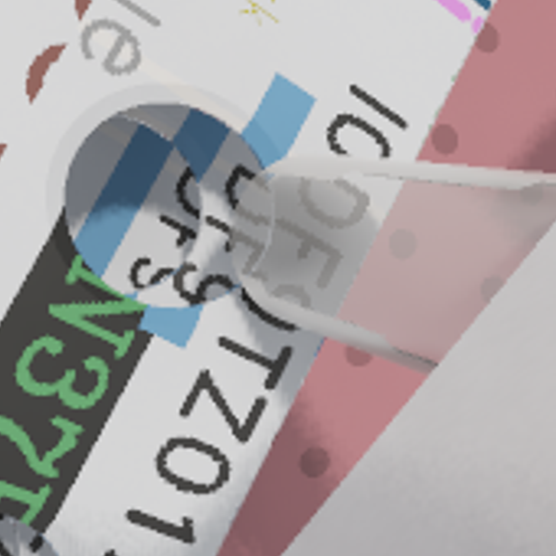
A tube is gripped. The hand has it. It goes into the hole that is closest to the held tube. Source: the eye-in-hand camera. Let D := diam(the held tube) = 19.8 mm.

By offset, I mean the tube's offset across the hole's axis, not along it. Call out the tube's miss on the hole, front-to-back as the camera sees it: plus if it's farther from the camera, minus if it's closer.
+13 mm
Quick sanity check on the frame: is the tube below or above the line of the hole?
Below
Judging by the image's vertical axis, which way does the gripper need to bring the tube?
Up
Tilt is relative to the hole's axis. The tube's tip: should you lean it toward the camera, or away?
toward
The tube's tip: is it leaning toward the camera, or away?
away
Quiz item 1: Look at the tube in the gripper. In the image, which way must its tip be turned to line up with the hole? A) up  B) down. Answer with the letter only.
B
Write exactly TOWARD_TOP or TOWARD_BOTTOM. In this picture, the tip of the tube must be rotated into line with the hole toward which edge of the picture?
TOWARD_BOTTOM
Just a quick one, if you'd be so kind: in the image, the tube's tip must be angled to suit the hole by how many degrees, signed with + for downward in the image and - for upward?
+4°
